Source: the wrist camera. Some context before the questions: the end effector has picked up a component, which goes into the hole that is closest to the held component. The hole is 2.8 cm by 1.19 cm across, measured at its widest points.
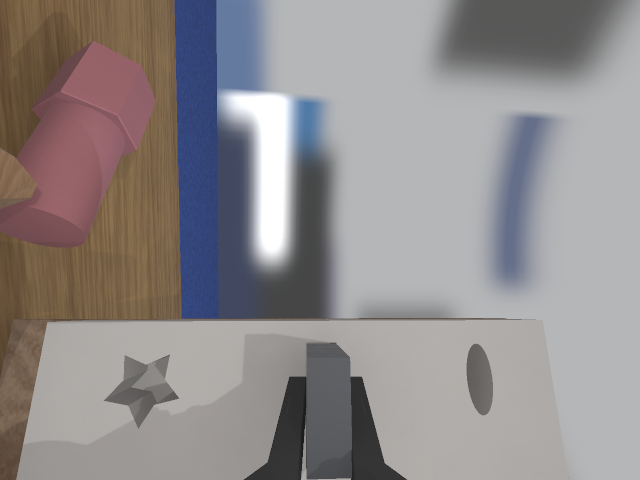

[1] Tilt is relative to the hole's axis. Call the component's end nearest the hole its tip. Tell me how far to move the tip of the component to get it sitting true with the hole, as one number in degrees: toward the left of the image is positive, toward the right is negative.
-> 3°
